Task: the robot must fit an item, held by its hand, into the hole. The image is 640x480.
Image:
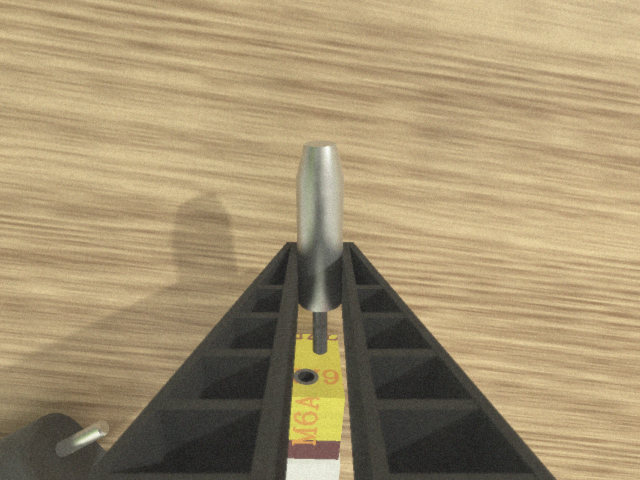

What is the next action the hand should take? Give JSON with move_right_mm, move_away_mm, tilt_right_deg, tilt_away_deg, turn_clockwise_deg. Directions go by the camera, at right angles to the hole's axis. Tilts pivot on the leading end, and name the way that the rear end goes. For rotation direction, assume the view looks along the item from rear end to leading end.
{"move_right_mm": -2.9, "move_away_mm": 0.9, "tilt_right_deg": 4, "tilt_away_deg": 3, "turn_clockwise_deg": 0}
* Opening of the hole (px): [306, 376]
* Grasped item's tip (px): [319, 351]
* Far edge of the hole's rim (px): [306, 371]
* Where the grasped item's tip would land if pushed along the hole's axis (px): [317, 379]
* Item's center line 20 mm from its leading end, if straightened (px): [326, 275]
